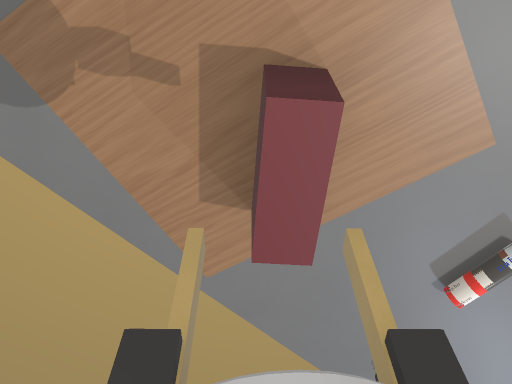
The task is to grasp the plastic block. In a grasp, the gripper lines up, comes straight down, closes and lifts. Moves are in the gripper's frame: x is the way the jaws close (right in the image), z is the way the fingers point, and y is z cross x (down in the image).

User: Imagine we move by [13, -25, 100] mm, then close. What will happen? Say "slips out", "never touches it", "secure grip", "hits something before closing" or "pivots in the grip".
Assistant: secure grip

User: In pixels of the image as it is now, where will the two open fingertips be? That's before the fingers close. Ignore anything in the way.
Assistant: [241, 97] and [340, 98]

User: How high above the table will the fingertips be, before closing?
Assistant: 34 mm
